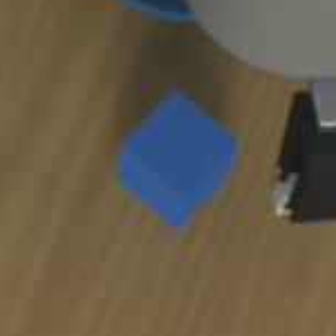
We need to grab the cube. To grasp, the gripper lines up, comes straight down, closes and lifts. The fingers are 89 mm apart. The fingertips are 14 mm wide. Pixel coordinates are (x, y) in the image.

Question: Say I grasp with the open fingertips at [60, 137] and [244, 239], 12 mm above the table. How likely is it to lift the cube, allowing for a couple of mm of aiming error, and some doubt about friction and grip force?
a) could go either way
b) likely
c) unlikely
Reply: b
